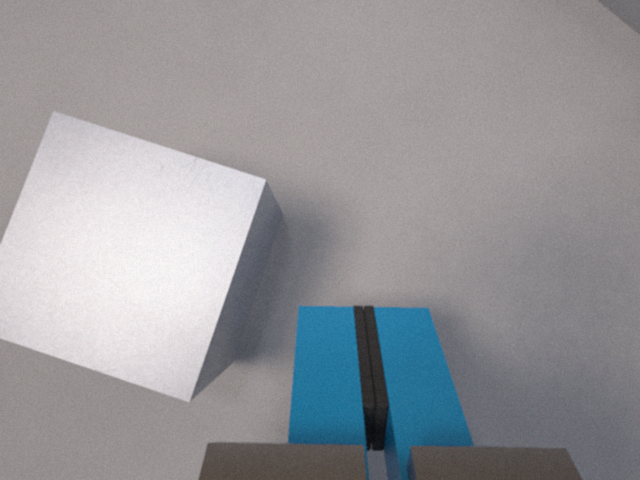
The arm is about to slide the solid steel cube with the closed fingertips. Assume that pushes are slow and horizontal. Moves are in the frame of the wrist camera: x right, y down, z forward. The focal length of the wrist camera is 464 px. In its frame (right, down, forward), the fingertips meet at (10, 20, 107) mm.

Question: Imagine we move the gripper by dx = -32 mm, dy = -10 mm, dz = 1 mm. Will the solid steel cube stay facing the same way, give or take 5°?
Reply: Yes

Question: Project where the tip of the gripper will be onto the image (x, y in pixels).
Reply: (225, 281)
